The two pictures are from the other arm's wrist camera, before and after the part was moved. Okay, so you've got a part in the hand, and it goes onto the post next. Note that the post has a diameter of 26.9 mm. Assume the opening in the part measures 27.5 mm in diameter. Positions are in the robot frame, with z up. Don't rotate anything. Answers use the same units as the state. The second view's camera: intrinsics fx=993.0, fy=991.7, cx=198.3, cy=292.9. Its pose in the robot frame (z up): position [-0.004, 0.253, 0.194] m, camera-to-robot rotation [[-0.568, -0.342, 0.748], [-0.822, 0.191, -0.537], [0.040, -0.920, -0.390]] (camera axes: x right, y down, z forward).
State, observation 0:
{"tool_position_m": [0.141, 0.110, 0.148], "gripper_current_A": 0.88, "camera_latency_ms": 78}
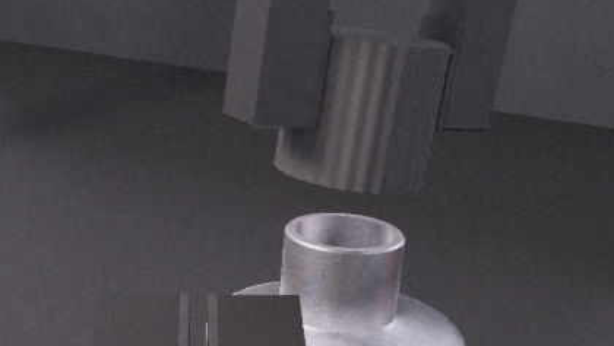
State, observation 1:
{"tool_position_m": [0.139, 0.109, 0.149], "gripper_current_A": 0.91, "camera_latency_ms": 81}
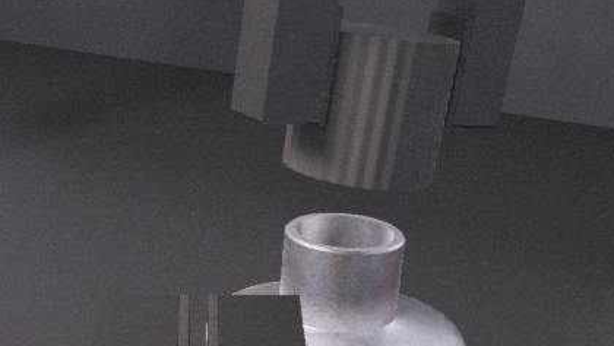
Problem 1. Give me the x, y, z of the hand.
[0.139, 0.109, 0.149]
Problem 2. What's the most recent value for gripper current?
0.91 A
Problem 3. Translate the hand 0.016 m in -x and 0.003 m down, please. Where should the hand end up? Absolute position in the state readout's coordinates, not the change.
[0.123, 0.109, 0.146]
